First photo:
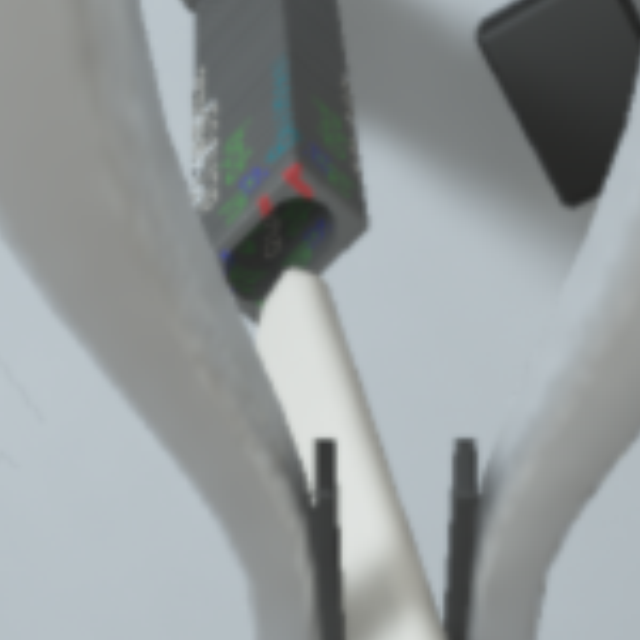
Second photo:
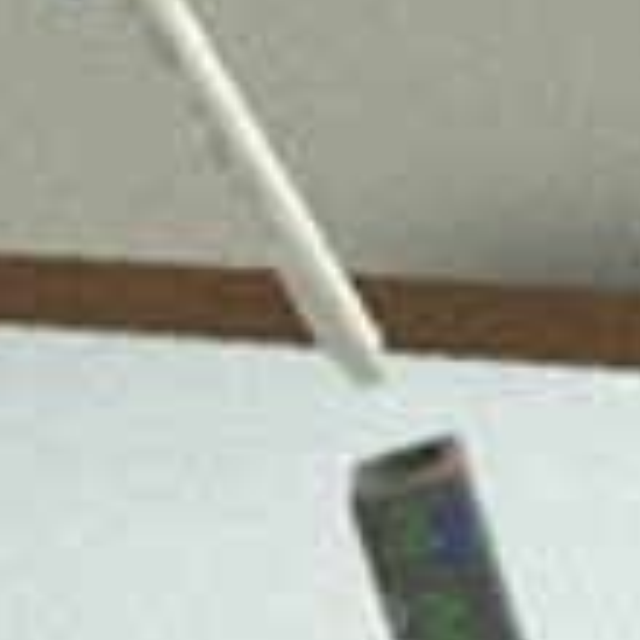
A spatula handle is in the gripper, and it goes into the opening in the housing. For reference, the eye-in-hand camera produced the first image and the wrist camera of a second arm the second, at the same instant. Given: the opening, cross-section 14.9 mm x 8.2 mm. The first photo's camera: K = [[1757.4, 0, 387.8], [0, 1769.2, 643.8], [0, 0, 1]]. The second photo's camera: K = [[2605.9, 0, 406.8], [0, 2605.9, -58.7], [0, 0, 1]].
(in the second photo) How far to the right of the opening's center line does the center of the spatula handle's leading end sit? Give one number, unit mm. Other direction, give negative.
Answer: -0.3
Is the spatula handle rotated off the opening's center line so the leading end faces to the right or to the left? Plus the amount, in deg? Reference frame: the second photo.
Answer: 12 deg right
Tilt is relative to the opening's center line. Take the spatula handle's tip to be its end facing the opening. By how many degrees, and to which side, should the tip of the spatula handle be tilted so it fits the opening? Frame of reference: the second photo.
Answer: 12° to the left
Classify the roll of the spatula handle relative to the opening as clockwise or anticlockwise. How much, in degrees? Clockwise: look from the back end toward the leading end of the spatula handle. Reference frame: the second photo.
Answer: 13 deg anticlockwise
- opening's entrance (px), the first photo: (279, 250)
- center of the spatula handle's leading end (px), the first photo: (285, 293)
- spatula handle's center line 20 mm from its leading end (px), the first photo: (323, 418)
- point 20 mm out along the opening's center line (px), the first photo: (285, 349)
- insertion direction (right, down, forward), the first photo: [-0.08, -0.67, 0.74]
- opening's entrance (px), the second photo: (403, 463)
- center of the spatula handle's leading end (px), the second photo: (373, 381)
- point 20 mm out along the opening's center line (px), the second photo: (341, 272)
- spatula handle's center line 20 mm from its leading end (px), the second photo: (271, 208)
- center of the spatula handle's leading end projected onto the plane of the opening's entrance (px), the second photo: (400, 464)
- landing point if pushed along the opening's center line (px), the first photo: (282, 252)
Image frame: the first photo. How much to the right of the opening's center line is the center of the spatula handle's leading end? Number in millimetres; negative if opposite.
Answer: 0.3
